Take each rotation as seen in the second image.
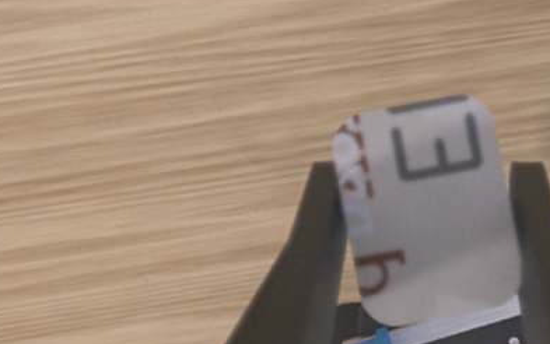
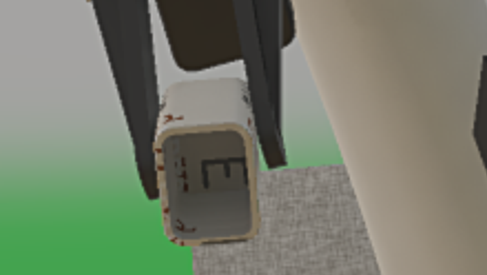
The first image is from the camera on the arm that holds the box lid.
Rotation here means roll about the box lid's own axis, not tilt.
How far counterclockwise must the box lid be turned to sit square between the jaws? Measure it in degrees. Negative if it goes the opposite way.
11
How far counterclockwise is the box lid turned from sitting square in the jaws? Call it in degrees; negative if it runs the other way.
-11
